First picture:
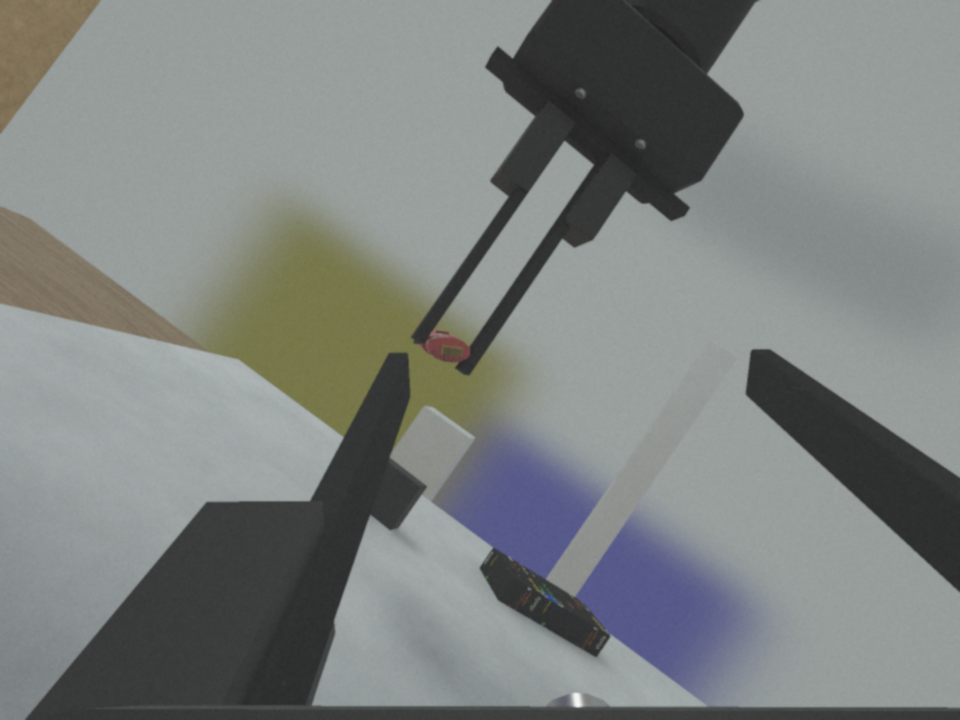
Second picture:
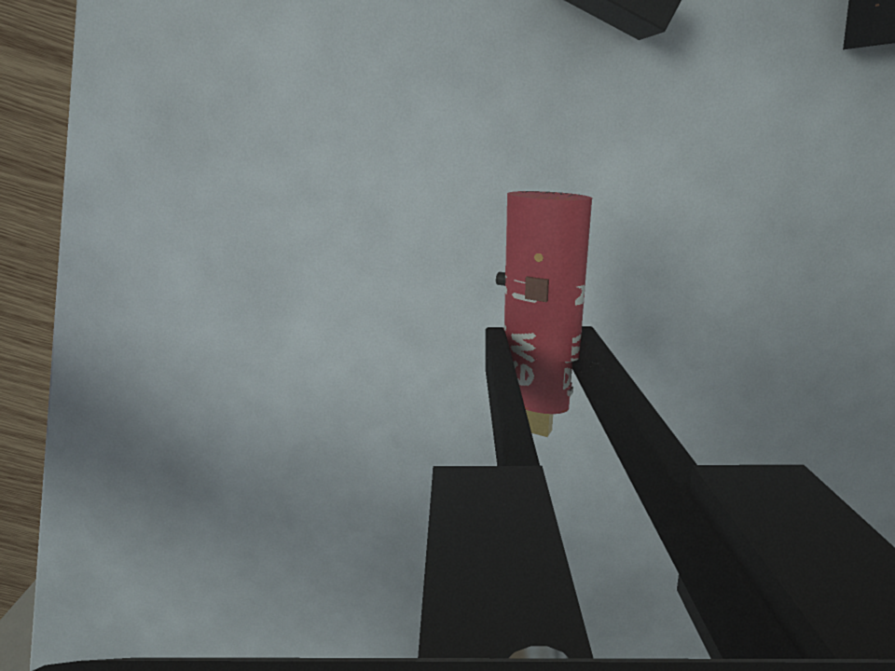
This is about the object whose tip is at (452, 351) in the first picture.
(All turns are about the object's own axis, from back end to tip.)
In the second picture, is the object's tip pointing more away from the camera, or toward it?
Away
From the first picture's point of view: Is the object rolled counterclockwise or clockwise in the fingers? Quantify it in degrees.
Counterclockwise, 27 degrees
